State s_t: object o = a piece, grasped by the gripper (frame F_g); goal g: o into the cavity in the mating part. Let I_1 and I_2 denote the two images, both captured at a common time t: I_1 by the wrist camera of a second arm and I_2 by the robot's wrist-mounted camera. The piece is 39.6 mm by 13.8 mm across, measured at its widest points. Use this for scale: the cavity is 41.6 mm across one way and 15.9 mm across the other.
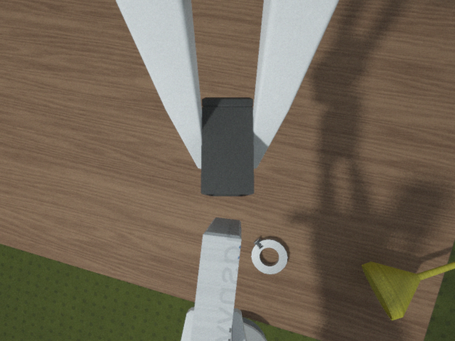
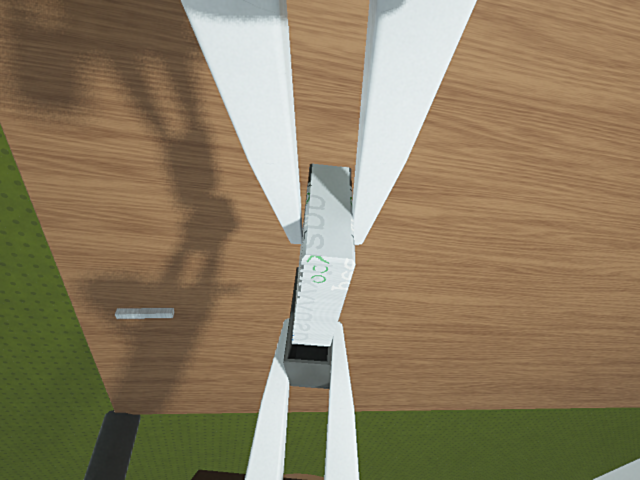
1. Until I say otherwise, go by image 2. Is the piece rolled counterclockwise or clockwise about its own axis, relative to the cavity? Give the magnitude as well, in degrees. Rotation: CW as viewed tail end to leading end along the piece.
3° counterclockwise

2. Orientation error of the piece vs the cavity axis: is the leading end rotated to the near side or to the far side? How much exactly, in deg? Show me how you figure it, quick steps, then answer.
Leading end at (313, 298)
50 mm back along its center line: (329, 210)
If it were straight, that would be at (308, 219)
The difference has a component of 8.2 px to the far side
At about 2.61 px/mm, that's 8.2 / 2.61 = 3.1 mm
Its tail end leans asin(3.1 / 50) = 4° that way, so its leading end points to the near side
=> 4° to the near side

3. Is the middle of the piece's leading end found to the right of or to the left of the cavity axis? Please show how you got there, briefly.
Leading end at (313, 298), cavity at (312, 311)
Gap along the axis ≈ 12.8 mm
Pushed straight in, it lands at (314, 312)
Its miss has a component of 1.8 px right
Scale that way ≈ 2.33 px/mm
Offset = 1.8 / 2.33 = 0.8 mm
=> right

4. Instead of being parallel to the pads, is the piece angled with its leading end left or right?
left

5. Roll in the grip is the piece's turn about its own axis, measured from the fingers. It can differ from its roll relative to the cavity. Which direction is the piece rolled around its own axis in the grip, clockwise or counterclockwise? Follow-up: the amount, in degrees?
1° clockwise

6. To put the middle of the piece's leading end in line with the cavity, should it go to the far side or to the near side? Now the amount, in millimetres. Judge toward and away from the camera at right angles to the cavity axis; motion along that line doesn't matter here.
0.4 mm to the far side

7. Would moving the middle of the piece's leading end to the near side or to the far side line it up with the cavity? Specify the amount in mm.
0.4 mm to the far side

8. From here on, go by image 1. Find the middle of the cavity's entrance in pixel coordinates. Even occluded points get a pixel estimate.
(227, 195)

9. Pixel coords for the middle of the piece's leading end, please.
(225, 224)

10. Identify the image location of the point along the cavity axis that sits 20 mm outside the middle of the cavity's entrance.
(227, 241)

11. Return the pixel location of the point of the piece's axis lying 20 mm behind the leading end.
(220, 271)

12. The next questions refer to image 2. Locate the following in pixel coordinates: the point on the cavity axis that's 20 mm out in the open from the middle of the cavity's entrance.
(310, 289)

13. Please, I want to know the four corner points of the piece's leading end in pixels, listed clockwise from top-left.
(301, 260), (328, 262), (327, 344), (294, 342)

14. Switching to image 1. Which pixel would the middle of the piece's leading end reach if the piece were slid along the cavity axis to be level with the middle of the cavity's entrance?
(225, 195)

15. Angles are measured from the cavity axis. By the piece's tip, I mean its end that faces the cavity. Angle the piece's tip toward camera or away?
away

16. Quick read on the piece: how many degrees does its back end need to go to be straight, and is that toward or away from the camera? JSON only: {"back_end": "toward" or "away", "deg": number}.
{"back_end": "toward", "deg": 5}
